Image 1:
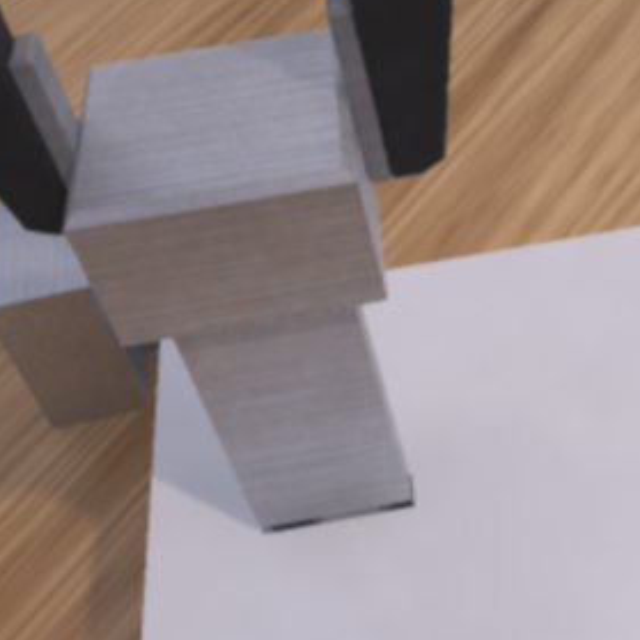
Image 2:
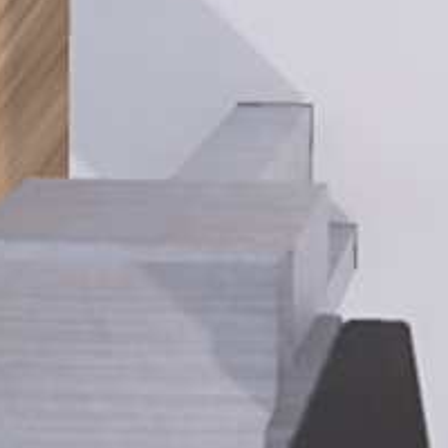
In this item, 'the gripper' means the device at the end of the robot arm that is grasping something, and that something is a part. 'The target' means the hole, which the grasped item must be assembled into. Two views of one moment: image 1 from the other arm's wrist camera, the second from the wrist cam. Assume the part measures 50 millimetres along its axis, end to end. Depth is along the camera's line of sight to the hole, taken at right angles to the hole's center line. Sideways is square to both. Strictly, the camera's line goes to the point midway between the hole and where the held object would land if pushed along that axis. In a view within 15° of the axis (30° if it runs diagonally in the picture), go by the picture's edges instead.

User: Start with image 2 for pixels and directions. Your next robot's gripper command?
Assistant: It's lined up and straight, so guide it straight in.
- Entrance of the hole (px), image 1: (334, 463)
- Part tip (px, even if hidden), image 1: (334, 462)
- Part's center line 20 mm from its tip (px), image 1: (292, 345)
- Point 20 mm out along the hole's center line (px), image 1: (293, 346)
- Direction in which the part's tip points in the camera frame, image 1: [0.07, 0.63, 0.77]
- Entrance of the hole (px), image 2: (274, 185)
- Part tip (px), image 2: (274, 185)
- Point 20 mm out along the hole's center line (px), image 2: (225, 258)
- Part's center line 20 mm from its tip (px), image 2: (225, 258)
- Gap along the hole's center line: 0.0001 m
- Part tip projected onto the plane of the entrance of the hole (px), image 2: (274, 185)
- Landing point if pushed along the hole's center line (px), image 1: (334, 463)
